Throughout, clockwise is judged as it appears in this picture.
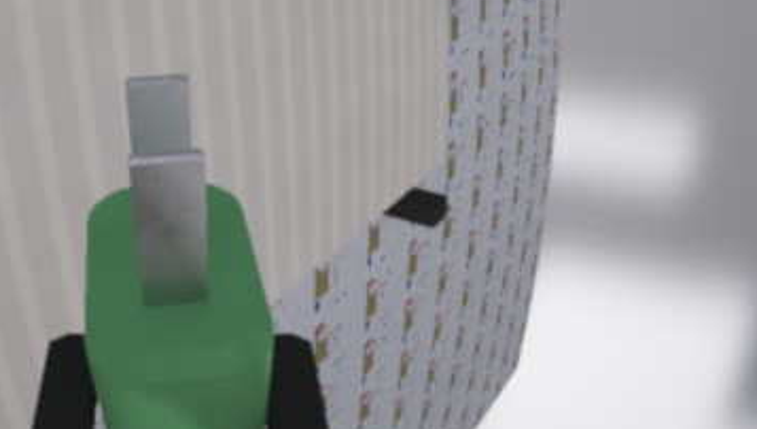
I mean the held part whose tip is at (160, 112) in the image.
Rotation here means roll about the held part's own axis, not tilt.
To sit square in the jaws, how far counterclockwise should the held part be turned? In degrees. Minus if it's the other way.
-5
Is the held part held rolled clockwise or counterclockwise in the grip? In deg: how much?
counterclockwise, 5 degrees
